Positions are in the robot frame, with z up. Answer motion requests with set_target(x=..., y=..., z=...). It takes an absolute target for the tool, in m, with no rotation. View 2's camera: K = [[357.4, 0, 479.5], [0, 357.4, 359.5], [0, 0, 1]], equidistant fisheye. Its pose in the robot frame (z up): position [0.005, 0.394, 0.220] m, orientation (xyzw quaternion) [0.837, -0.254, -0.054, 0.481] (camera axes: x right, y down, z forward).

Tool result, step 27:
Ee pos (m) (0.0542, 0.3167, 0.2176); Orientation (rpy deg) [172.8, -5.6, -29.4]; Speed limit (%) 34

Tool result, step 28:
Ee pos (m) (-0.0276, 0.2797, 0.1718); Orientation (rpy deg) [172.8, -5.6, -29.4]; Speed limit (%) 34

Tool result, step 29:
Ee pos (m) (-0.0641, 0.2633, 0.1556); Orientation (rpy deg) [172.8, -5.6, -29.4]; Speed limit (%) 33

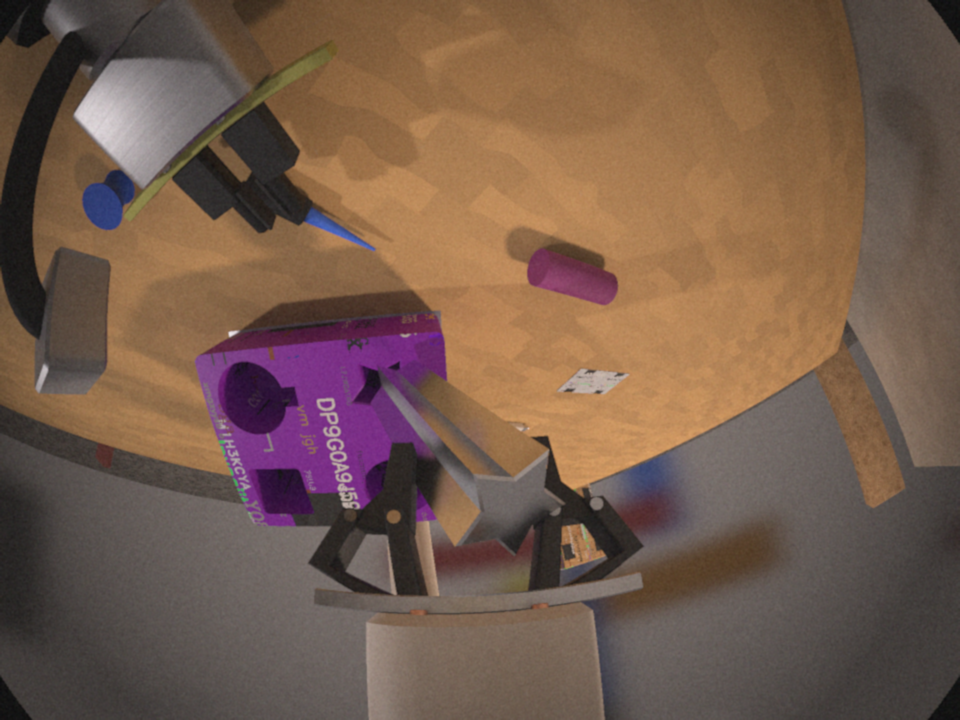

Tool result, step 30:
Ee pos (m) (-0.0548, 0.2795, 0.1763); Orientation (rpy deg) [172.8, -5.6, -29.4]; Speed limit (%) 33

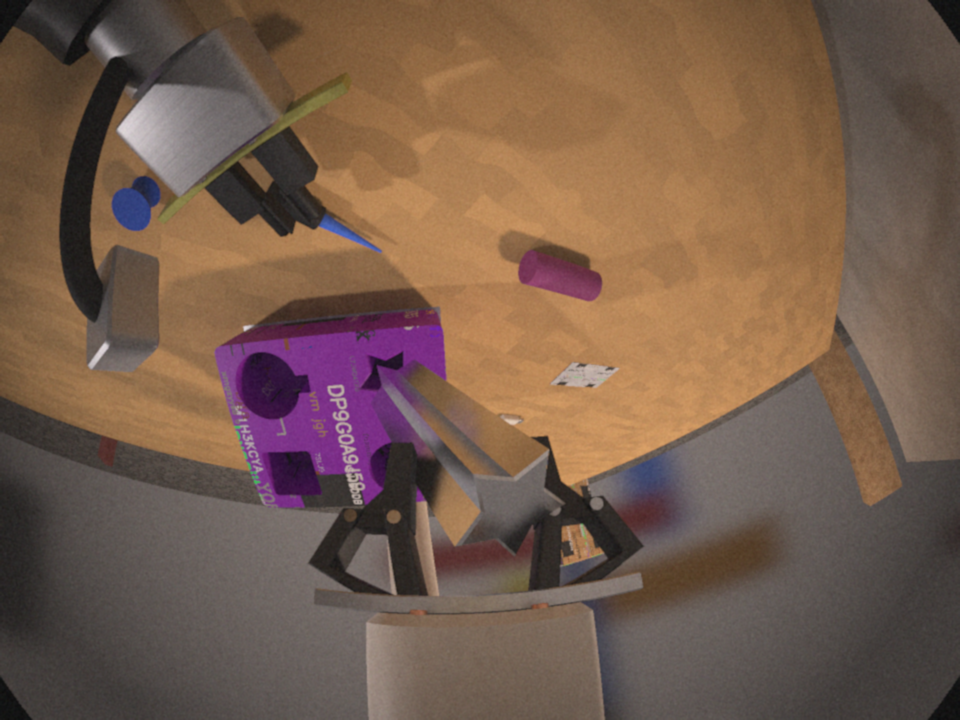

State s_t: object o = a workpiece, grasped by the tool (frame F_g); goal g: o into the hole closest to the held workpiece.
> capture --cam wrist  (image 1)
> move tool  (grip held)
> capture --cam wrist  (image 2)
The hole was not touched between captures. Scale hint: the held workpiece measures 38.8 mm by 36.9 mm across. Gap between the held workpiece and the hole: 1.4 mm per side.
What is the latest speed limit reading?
33%

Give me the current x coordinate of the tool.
-0.0548 m
